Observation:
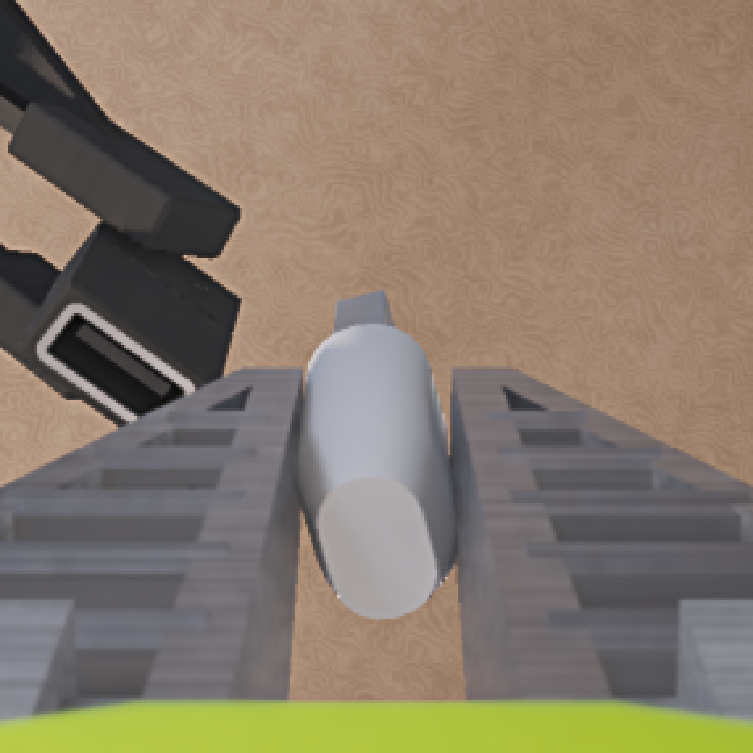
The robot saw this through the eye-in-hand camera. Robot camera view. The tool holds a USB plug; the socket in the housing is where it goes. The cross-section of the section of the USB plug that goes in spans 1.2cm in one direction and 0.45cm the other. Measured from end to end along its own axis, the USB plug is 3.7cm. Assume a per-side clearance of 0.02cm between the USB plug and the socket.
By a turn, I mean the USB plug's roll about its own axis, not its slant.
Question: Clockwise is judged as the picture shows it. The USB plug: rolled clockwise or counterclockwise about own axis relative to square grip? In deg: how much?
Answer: Counterclockwise, 15°
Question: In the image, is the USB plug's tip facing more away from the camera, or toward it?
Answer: Away
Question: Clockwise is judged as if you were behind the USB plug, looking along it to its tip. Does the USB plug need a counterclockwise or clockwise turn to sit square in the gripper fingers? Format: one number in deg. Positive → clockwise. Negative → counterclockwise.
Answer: 15
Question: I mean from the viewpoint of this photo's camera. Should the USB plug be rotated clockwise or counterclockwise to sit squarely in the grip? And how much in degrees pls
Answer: Clockwise, 15°
